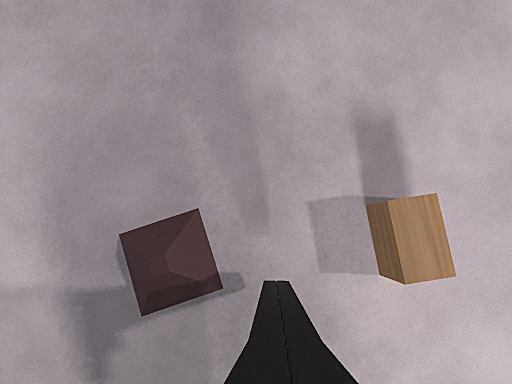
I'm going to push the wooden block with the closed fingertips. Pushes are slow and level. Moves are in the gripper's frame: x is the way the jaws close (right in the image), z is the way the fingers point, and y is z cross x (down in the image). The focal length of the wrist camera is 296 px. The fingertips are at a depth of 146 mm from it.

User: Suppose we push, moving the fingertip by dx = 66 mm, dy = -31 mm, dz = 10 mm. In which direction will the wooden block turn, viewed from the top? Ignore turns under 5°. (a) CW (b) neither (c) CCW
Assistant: a

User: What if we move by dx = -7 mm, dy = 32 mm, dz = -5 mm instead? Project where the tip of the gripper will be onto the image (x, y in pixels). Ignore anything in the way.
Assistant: (260, 353)

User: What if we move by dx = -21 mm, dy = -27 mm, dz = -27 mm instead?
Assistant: (227, 258)

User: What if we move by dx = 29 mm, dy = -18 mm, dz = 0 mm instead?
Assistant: (336, 254)

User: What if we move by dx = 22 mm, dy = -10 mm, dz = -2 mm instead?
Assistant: (321, 271)
